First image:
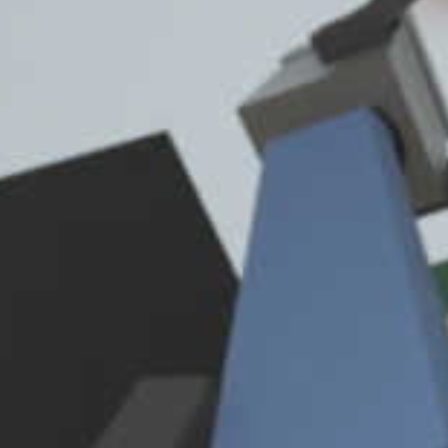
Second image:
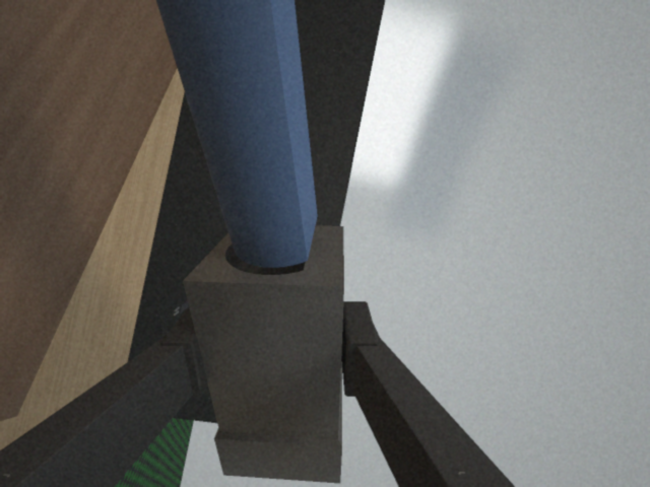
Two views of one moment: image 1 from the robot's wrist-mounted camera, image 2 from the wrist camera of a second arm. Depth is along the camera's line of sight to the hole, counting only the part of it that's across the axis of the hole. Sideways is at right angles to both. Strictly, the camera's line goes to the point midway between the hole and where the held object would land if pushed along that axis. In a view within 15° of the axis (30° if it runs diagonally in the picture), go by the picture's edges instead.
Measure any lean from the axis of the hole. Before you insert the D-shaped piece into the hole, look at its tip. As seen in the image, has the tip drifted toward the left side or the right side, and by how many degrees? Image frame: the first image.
The left side, 9 degrees
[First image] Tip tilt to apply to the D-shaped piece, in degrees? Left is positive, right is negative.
-9°
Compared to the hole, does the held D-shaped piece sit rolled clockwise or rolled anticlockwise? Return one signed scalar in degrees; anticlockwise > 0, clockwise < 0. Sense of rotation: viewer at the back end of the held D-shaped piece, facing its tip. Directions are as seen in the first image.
-2
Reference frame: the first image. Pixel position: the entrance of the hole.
(342, 155)
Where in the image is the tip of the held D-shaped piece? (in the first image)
(329, 157)
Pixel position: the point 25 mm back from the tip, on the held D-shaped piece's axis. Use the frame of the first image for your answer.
(332, 193)
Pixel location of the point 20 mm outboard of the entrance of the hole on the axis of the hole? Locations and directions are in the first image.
(331, 181)
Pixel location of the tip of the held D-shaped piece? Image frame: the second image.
(284, 236)
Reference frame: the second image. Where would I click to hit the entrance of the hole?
(279, 248)
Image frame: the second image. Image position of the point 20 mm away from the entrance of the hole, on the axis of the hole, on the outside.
(274, 183)
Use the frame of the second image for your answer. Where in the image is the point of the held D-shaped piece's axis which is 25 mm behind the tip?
(269, 155)
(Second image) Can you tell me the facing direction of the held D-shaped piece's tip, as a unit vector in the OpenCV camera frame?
[0.08, 0.83, 0.55]
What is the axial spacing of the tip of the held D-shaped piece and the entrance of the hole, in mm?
3
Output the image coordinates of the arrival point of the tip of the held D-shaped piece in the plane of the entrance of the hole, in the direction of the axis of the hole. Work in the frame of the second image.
(285, 245)
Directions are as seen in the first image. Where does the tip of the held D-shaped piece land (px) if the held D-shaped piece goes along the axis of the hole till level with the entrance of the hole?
(331, 153)
